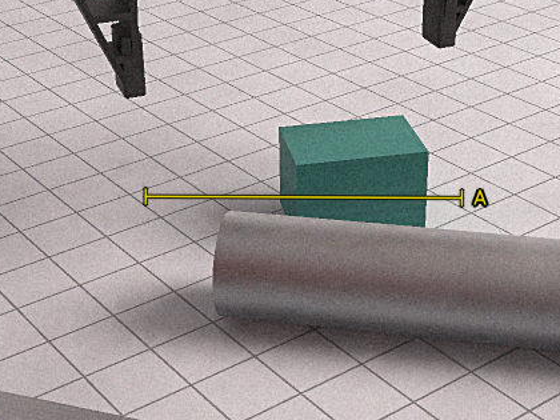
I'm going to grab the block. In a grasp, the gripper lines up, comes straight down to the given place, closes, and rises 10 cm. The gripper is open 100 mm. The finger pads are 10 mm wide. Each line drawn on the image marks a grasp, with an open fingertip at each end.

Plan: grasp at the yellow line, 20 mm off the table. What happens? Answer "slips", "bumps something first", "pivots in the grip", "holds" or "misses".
slips
